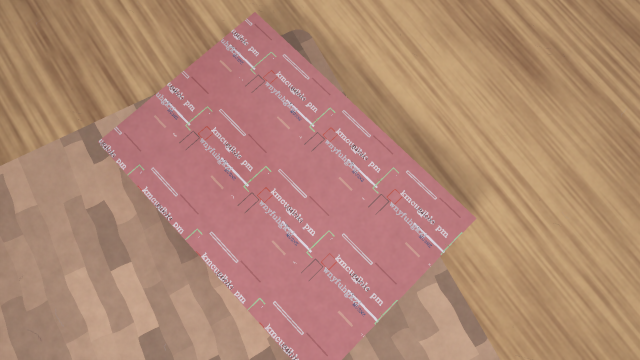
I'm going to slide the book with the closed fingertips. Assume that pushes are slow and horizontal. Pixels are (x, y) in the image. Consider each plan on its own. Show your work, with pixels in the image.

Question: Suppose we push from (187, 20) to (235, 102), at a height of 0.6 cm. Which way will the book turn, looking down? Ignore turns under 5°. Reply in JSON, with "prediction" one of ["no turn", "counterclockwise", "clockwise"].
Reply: Center of mass: (283, 183)
The line of the push goes through the center of mass.
That leaves almost no lever to turn it.
Answer: {"prediction": "no turn"}

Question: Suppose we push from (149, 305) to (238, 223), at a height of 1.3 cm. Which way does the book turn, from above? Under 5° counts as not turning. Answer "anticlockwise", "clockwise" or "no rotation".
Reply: Center of mass: (283, 183)
Looking along the push, its line passes 0.1 cm left of the center of mass.
That leaves almost no lever to turn it.
Answer: no rotation
